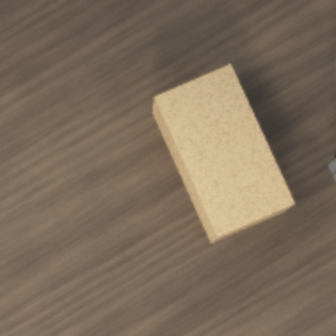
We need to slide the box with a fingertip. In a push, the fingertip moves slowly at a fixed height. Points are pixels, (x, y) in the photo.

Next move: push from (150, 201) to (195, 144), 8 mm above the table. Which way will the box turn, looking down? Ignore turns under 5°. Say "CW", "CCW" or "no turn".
CW
